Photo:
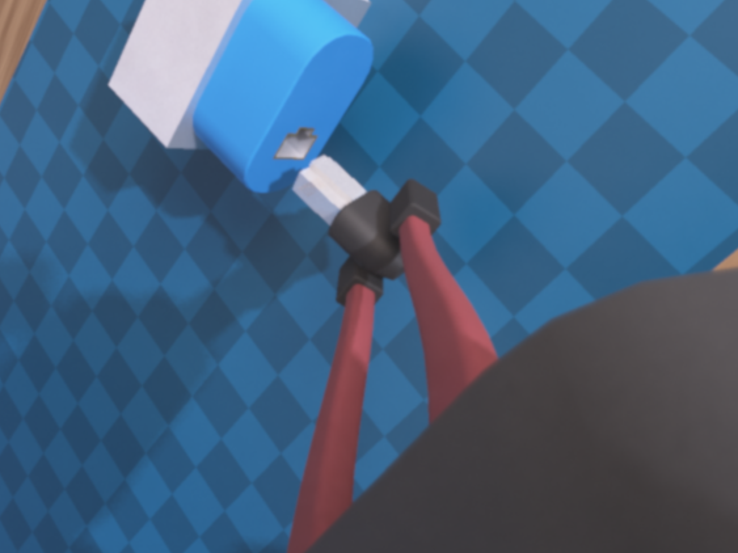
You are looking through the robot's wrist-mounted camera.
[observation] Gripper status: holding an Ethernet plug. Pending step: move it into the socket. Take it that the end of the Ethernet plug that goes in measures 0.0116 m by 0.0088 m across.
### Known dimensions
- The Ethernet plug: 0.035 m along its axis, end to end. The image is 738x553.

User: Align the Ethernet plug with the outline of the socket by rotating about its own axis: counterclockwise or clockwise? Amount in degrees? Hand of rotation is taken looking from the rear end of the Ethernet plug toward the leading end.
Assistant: Clockwise, 20°

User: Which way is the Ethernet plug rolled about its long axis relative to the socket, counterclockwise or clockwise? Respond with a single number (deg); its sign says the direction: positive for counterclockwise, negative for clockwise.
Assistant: 20

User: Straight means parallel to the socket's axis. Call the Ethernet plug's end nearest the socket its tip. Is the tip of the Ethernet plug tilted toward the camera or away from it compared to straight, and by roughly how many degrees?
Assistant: Toward the camera, 8°

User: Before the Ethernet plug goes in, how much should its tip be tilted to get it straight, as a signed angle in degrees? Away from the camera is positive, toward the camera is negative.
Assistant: +8°

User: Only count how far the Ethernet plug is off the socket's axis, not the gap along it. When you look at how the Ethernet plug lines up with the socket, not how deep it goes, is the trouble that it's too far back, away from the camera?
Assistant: No

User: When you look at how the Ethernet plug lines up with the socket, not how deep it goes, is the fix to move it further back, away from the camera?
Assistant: Yes
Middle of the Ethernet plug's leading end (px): (310, 172)
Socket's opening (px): (296, 146)
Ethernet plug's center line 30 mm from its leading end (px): (393, 250)
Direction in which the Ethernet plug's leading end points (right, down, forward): [-0.71, -0.67, 0.19]
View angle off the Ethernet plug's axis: 70°
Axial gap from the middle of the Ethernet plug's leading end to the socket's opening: 11.0 mm
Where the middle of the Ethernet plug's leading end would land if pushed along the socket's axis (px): (284, 146)
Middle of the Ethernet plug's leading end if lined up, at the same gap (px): (322, 172)
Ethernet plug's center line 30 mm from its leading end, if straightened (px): (389, 249)
